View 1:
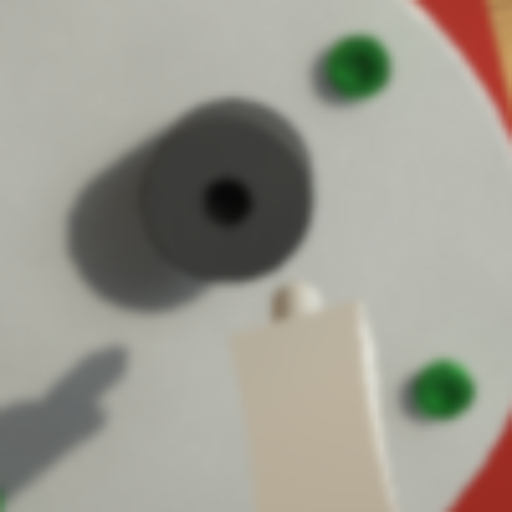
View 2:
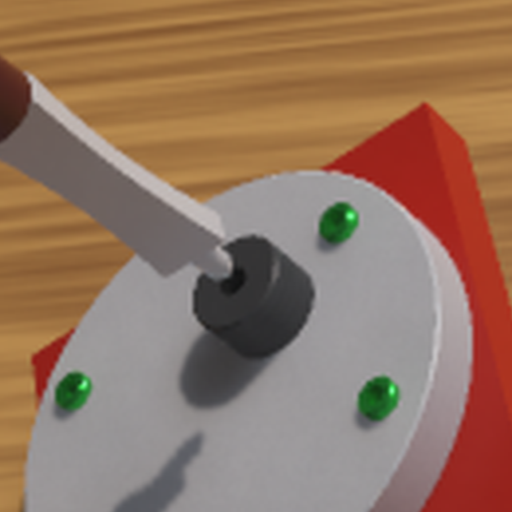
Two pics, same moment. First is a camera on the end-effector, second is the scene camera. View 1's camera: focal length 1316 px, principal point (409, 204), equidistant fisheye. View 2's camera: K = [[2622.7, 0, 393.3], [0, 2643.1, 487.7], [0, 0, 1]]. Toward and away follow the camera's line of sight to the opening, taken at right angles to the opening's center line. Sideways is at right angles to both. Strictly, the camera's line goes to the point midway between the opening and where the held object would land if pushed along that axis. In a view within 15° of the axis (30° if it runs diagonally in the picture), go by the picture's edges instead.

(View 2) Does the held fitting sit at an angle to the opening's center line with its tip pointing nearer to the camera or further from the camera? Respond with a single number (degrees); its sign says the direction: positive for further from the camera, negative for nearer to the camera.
8.4
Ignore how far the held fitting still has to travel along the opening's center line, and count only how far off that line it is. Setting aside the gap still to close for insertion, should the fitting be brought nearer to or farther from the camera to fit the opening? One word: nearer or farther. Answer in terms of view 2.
farther
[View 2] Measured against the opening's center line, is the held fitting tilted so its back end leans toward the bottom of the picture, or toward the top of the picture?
down
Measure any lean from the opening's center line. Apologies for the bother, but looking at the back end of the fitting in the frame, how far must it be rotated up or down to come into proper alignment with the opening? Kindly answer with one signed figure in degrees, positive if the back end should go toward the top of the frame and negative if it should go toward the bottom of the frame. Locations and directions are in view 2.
+2.2°
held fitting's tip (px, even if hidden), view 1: (294, 296)
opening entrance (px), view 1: (227, 202)
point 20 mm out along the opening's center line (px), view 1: (211, 269)
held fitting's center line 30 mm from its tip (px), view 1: (325, 503)
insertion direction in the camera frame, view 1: [-0.07, -0.25, 0.96]
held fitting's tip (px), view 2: (224, 270)
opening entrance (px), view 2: (233, 281)
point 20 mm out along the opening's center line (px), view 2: (146, 211)
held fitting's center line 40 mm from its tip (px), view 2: (52, 146)
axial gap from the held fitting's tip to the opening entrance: 9.3 mm
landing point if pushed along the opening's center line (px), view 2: (264, 302)
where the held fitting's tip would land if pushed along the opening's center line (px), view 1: (295, 263)
